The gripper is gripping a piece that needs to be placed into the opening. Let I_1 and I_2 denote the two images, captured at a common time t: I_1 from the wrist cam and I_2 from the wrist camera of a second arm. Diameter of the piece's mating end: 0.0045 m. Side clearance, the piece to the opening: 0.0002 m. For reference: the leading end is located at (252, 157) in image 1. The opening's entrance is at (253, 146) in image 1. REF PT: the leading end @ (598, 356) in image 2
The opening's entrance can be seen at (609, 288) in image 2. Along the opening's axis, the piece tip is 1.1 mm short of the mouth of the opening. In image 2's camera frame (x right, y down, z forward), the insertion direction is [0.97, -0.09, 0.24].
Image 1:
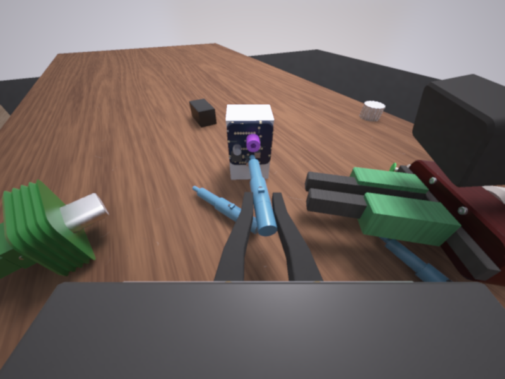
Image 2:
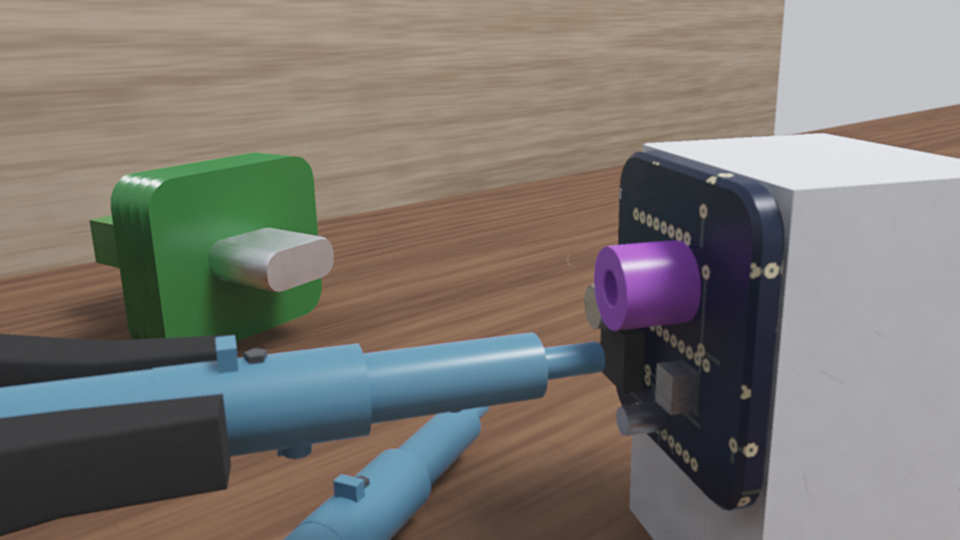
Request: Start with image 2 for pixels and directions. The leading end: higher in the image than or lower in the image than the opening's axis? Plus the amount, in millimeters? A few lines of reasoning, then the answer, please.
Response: Leading end at (598, 356), opening at (609, 288)
Gap along the axis ≈ 1.1 mm
Pushed straight in, it lands at (605, 355)
Its miss has a component of 66.5 px down in the image
Scale that way ≈ 7.08 px/mm
Offset = 66.5 / 7.08 = 9.4 mm
Final answer: lower, 9.4 mm
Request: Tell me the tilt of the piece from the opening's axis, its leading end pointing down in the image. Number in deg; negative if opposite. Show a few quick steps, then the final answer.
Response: Leading end at (598, 356)
30 mm back along its center line: (393, 385)
If it were straight, that would be at (391, 381)
The difference has a component of 3.1 px down in the image
At about 7.5 px/mm, that's 3.1 / 7.5 = 0.4 mm
Its rear end leans asin(0.4 / 30) = 1° that way, so its leading end points up in the image
Final answer: -1
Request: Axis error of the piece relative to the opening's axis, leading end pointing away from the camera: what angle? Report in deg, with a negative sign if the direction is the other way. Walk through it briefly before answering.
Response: Leading end at (598, 356)
30 mm back along its center line: (393, 385)
If it were straight, that would be at (391, 381)
The difference has a component of 1.9 px towards the camera
At about 0.95 px/mm, that's 1.9 / 0.95 = 2.0 mm
Its rear end leans asin(2.0 / 30) = 4° that way, so its leading end points away from the camera
Final answer: 4
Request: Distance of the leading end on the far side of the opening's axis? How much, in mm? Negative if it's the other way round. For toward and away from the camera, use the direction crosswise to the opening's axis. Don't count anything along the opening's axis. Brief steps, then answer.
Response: Image 2: leading end at (598, 356), opening at (609, 288)
Image 1: leading end at (252, 157), opening at (253, 146)
Let g be the gap along the axis, d the offset away from image 2's camera, and s the offset downward in image 2
s ≈ 9.4 mm
In image 2 it looks 2.6 mm out along the axis: 0.93 g + 0.38 d - 0.02 s = 2.6
In image 1 it looks -2.2 mm across the axis (right is positive): -0.96 d + 0.26 s = -2.2
Solving: g = 1.0 mm, d = 4.8 mm
Final answer: 4.8
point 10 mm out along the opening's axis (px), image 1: (254, 152)
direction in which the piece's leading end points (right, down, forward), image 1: [-0.12, -0.69, 0.71]
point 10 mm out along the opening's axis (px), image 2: (541, 295)
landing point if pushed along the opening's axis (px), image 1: (252, 156)
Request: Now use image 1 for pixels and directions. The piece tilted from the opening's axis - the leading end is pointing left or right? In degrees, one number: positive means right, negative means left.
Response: -4
